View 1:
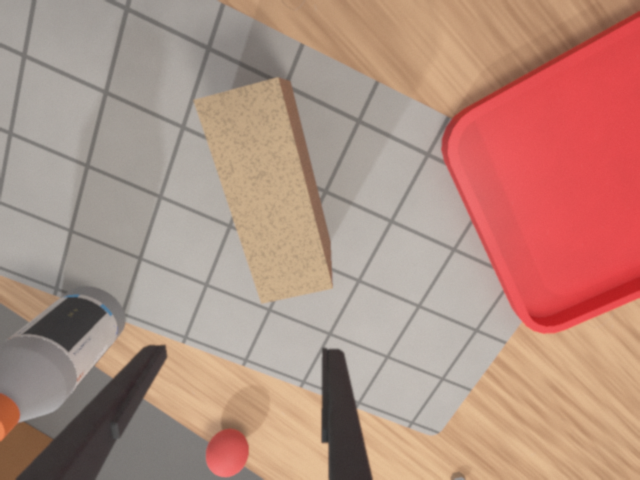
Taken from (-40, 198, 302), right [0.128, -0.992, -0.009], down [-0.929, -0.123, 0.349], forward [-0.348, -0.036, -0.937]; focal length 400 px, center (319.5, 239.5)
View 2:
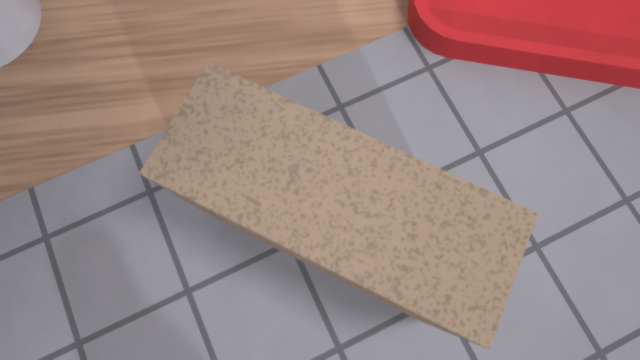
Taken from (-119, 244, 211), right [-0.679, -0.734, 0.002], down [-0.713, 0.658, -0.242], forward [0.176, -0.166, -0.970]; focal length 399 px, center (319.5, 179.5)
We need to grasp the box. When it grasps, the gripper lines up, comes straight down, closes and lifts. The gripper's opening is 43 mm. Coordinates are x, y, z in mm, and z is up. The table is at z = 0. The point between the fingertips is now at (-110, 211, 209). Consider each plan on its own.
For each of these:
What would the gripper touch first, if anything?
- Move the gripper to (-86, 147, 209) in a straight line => Nothing
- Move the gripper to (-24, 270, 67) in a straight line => Nothing
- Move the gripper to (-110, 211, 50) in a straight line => The box
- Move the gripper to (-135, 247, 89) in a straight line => Nothing
